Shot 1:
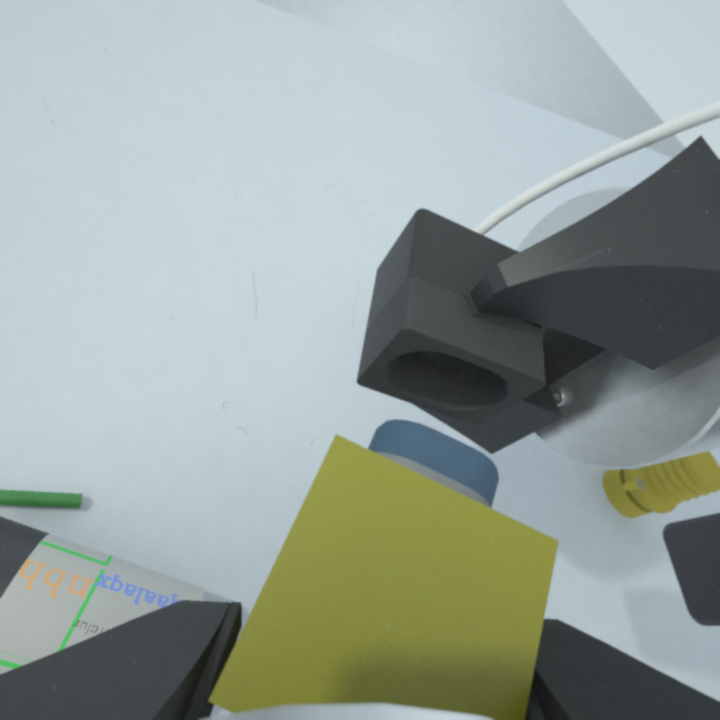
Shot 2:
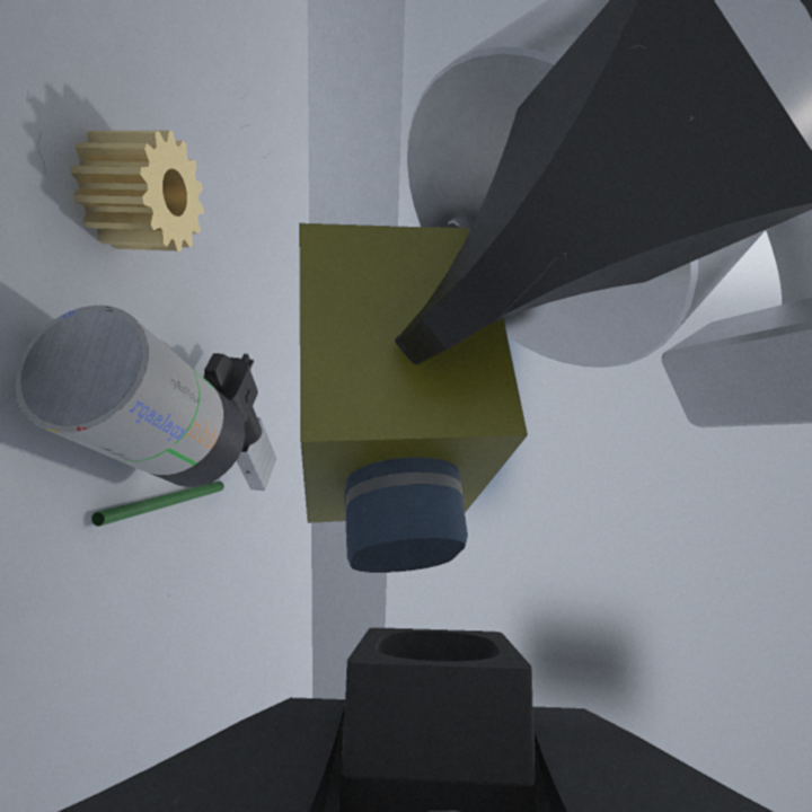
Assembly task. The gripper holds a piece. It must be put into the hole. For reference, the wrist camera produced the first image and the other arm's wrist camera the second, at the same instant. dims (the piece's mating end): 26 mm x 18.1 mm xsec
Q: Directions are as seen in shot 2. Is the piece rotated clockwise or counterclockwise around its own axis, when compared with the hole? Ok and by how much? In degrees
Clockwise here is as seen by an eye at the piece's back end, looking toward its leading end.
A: counterclockwise, 10°
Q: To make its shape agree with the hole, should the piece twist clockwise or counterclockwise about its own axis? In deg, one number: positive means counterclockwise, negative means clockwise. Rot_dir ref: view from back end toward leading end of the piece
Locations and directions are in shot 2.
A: -10
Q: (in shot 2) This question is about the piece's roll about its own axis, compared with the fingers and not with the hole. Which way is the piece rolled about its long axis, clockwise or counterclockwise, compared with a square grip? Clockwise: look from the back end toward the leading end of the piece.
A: clockwise
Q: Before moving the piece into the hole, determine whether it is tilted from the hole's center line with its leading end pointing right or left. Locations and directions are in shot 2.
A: right
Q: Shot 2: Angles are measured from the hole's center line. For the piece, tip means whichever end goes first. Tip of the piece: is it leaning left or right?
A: Right.
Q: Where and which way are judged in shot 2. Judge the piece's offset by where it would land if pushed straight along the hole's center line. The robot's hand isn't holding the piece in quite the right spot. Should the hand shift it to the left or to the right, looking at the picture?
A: It should shift it to the right.
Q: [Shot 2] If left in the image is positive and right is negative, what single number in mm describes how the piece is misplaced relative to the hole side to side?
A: +5.0 mm
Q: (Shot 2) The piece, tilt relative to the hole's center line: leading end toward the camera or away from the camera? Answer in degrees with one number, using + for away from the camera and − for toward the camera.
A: -12
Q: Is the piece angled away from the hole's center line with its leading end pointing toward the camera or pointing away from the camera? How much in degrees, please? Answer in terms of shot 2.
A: toward, 12°
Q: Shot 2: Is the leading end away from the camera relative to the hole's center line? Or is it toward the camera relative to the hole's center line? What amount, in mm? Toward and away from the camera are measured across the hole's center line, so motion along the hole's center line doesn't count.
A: toward, 1.7 mm
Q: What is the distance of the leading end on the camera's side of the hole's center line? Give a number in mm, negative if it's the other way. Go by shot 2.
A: 1.7
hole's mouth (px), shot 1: (446, 383)
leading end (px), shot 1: (437, 451)
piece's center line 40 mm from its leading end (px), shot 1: (360, 668)
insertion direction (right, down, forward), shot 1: [0.15, -0.82, 0.55]
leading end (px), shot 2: (406, 557)
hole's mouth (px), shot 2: (436, 644)
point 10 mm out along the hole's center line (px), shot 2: (437, 576)
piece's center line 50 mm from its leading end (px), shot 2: (383, 301)
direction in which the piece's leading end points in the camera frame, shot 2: [0.09, 0.89, -0.45]
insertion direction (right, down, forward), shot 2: [-0.03, 0.97, -0.25]
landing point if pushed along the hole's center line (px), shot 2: (403, 645)
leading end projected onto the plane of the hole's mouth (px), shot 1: (441, 396)
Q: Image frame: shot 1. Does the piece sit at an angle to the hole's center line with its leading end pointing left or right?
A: right
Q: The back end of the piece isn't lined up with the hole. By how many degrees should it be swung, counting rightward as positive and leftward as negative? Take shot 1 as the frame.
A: +14°
